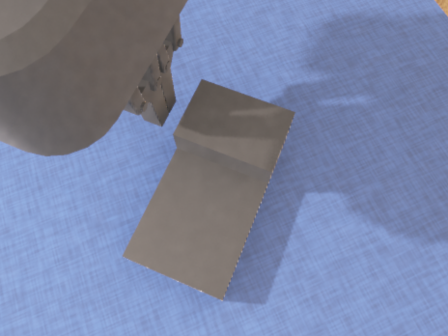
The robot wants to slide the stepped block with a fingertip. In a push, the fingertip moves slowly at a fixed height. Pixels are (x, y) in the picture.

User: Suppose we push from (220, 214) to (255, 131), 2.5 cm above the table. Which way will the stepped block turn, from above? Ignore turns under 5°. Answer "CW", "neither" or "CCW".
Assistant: CCW
